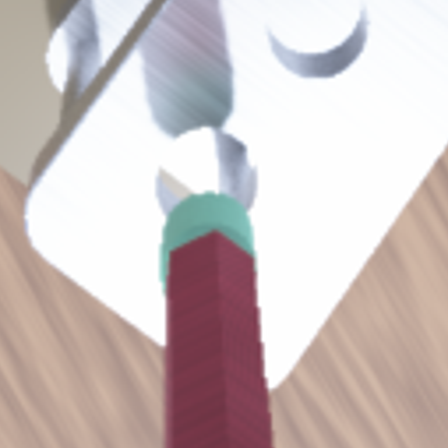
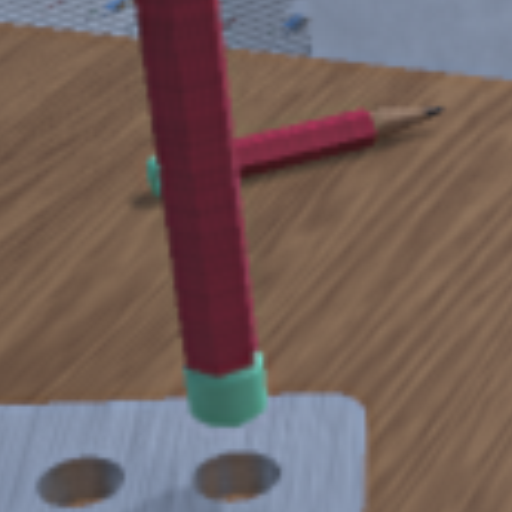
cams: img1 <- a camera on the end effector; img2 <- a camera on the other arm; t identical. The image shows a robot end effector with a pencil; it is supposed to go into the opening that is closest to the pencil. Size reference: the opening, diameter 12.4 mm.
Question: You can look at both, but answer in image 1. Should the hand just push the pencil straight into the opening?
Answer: Yes. It's lined up and straight, so slide it straight in.
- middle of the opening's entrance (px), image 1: (207, 183)
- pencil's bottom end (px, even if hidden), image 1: (207, 235)
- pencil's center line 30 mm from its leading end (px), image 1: (216, 415)
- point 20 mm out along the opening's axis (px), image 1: (212, 282)
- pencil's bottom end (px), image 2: (229, 410)
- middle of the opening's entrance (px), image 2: (236, 476)
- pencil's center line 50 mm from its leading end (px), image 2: (184, 60)
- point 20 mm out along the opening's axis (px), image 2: (220, 353)
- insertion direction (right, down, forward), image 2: [0.05, 0.81, 0.58]
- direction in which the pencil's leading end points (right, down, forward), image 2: [0.05, 0.81, 0.58]
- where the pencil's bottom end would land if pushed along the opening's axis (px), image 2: (237, 476)
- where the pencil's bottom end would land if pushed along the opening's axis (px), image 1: (204, 183)
